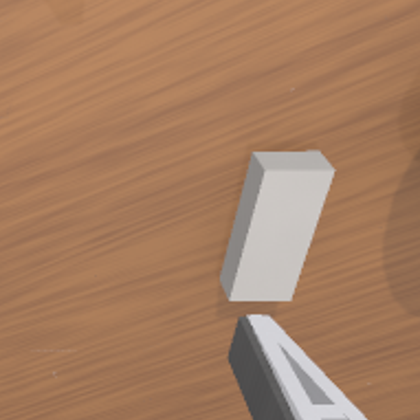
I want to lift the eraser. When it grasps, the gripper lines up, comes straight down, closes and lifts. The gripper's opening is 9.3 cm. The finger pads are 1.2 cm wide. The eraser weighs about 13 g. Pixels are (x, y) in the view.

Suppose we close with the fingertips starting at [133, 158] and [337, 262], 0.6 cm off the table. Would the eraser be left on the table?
No
